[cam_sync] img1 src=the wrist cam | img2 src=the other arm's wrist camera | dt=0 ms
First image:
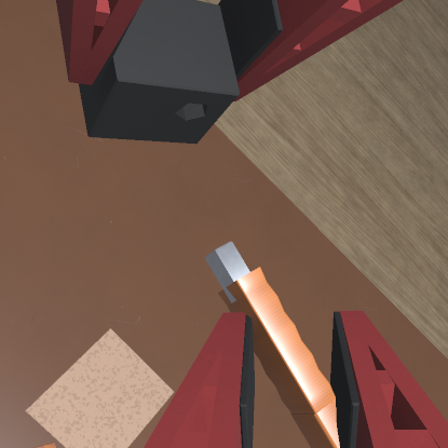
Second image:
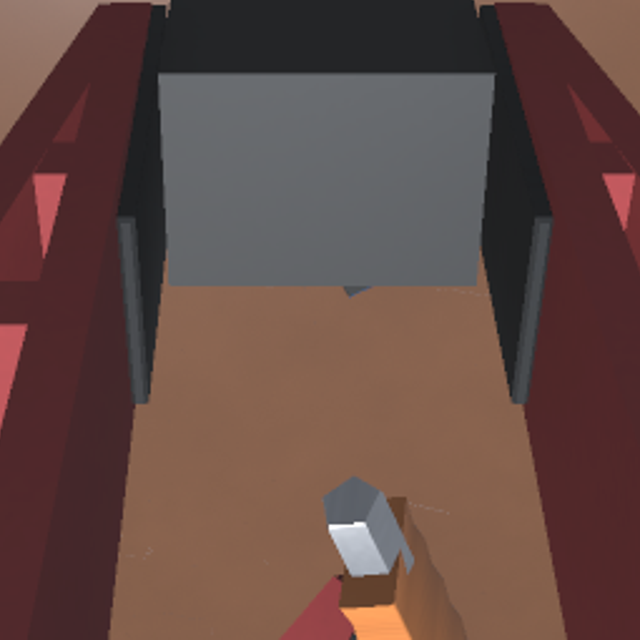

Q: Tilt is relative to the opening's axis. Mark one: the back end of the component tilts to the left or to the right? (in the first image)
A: right
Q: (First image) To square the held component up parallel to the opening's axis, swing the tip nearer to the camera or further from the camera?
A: Further
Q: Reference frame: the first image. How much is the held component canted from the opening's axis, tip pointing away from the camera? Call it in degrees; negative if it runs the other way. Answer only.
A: -9
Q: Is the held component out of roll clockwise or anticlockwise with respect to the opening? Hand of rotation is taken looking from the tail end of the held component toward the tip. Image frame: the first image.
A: Anticlockwise
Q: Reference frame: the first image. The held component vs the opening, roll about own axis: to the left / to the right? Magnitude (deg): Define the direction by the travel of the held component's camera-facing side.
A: 11° left
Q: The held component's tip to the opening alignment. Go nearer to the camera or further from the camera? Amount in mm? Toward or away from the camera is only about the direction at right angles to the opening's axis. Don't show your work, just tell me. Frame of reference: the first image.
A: 3.3 mm further
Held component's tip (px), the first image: (219, 248)
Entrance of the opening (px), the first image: (192, 111)
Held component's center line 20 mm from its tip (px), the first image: (275, 342)
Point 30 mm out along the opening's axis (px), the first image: (223, 256)
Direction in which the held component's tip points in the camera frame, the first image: [-0.51, -0.86, -0.02]
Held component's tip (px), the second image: (349, 502)
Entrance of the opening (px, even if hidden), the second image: (381, 230)
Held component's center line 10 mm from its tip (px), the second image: (384, 573)
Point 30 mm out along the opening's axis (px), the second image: (369, 484)
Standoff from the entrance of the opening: 29.3 mm
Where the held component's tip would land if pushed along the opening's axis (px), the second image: (358, 250)
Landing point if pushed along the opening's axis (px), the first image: (188, 103)
